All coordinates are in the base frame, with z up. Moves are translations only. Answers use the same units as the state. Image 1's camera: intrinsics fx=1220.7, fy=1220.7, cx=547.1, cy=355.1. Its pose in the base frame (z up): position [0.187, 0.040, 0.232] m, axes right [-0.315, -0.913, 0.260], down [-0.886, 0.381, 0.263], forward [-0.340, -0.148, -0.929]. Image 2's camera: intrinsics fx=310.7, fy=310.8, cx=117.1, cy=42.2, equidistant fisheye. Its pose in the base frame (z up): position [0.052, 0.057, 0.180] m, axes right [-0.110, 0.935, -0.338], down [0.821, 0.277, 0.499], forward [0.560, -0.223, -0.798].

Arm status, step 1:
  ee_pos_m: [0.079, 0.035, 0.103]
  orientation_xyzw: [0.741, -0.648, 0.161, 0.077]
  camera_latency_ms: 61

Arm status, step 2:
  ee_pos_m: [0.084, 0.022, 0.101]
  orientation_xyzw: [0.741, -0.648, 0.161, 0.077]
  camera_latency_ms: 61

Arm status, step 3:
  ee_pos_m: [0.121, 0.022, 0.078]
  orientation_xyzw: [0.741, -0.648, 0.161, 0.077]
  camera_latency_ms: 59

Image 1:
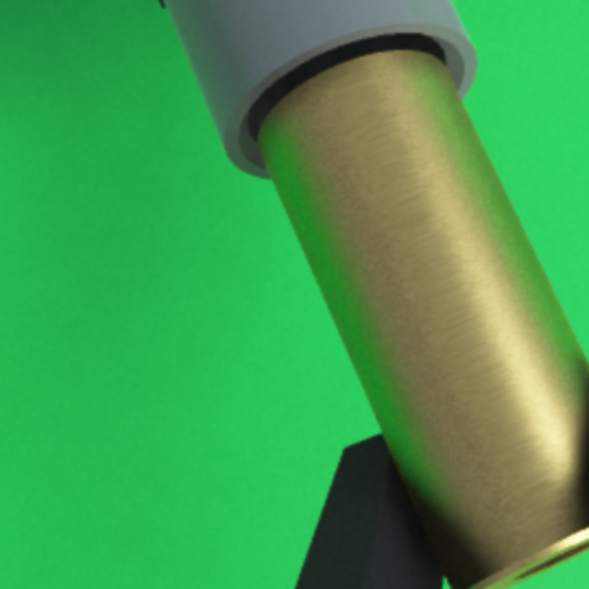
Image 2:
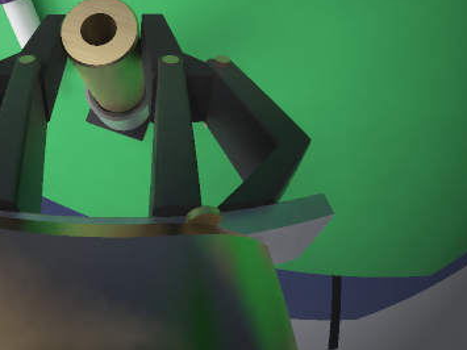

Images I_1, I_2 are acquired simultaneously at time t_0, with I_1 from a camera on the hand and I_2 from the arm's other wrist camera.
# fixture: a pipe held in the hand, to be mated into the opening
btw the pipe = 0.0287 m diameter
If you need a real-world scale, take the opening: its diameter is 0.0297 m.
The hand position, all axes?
[0.121, 0.022, 0.078]

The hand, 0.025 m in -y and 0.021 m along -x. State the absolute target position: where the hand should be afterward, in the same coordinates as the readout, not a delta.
[0.100, -0.003, 0.078]

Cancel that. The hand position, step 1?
[0.079, 0.035, 0.103]

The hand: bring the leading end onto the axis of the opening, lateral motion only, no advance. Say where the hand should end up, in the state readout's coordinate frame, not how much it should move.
[0.121, 0.022, 0.078]
